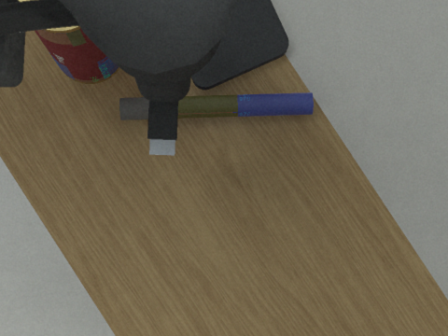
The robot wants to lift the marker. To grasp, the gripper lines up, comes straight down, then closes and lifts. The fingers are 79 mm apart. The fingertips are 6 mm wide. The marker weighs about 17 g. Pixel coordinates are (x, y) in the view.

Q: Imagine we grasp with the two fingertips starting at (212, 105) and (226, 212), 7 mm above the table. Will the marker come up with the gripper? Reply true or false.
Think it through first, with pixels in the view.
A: Way in: a finger hits the marker at (208, 103).
Answer: false
